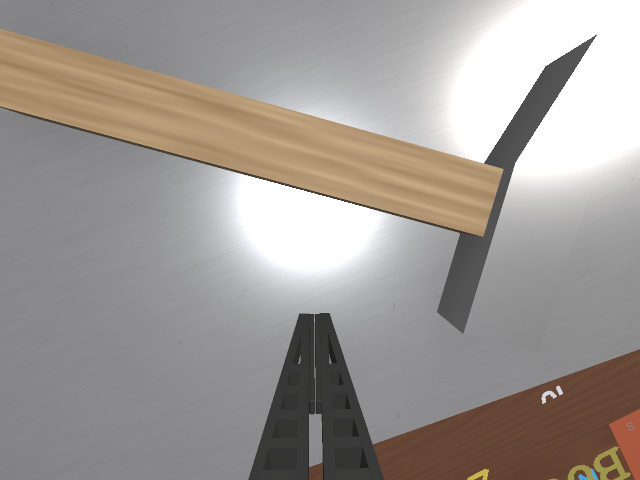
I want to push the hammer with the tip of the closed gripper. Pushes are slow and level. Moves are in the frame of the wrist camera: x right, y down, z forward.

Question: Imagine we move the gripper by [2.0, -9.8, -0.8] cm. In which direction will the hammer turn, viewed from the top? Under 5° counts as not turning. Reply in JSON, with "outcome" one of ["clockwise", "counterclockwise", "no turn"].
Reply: {"outcome": "clockwise"}

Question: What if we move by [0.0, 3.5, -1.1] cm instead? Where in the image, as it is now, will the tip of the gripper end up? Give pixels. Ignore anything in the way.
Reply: [314, 427]
